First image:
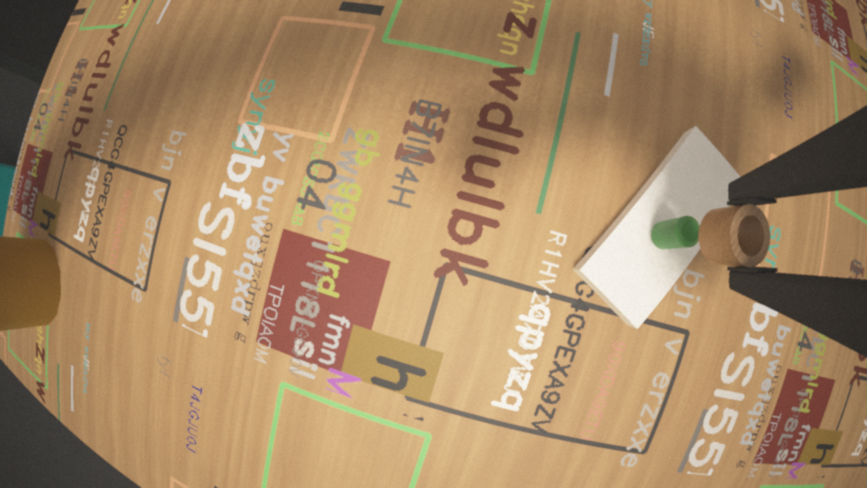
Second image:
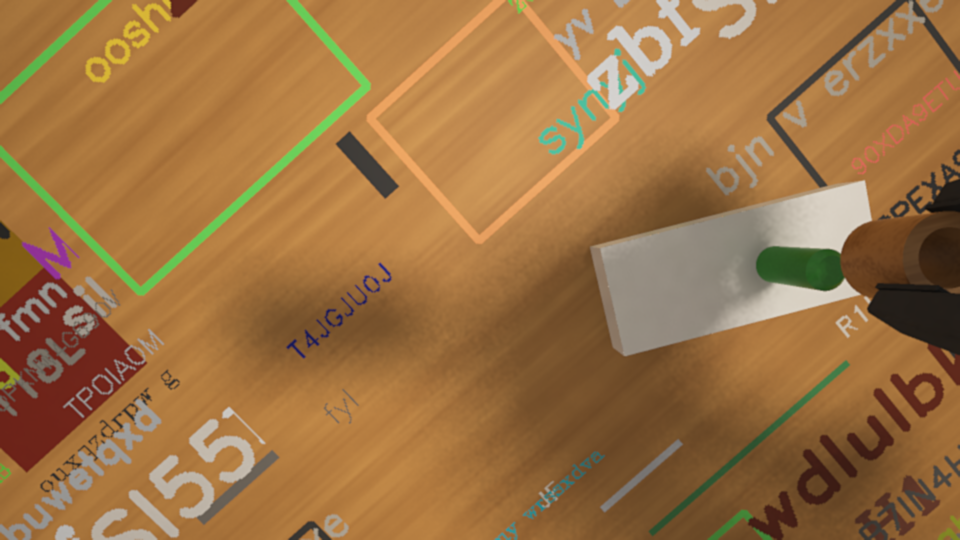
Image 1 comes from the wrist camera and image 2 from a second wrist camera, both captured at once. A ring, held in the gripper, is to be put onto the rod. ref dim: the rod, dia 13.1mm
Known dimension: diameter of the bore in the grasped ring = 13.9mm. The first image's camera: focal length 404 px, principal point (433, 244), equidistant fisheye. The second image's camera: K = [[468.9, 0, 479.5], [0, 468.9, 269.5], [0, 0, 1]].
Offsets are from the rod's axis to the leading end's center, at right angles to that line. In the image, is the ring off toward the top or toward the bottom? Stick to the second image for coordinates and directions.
Top
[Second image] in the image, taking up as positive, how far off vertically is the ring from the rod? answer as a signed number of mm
+4.3 mm
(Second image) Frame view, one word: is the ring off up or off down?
up
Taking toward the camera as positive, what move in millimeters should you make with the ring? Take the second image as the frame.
-1.2 mm
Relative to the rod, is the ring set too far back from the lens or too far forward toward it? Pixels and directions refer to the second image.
Too far forward toward the lens, 1.2 mm.
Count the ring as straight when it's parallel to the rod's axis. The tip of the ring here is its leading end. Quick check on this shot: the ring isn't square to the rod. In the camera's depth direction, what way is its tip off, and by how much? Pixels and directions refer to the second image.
Away from the camera, 3°
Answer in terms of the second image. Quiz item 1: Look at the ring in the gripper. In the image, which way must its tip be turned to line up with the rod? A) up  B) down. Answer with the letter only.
A
